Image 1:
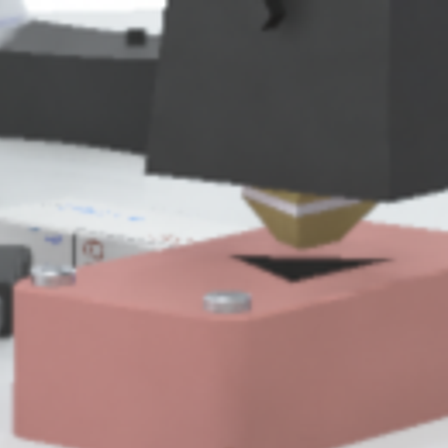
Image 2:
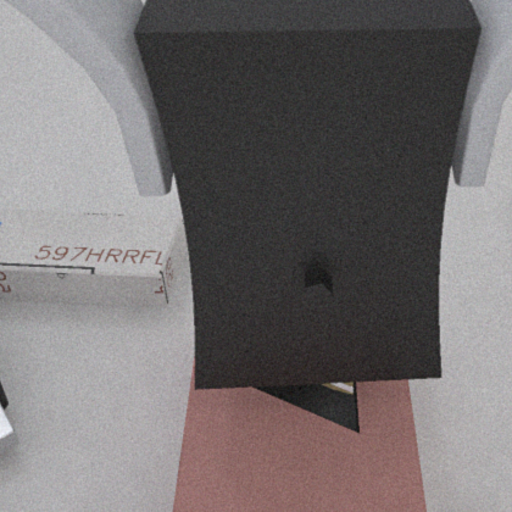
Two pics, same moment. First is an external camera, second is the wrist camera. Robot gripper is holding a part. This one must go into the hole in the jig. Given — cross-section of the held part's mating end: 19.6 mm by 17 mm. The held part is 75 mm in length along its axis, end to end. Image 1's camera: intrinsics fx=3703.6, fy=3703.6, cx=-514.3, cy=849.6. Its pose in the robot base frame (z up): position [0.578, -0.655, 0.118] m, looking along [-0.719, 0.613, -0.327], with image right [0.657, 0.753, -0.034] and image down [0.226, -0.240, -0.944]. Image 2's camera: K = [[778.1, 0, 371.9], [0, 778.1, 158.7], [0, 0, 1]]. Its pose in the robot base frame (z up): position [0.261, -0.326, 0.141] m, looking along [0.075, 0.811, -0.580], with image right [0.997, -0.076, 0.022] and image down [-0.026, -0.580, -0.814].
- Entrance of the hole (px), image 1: [304, 265]
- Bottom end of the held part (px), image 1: [305, 244]
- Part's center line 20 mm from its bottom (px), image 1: [310, 100]
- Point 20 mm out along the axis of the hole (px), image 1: [310, 121]
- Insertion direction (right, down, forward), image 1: [0.03, 0.94, 0.33]
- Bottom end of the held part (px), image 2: [319, 371]
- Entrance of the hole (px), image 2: [319, 381]
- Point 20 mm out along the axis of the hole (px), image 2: [317, 306]
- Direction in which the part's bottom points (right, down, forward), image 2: [-0.02, 0.81, 0.58]
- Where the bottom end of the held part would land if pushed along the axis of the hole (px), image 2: [319, 381]
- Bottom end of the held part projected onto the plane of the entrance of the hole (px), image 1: [304, 265]

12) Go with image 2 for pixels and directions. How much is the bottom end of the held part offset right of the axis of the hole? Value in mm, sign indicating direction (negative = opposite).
0.0
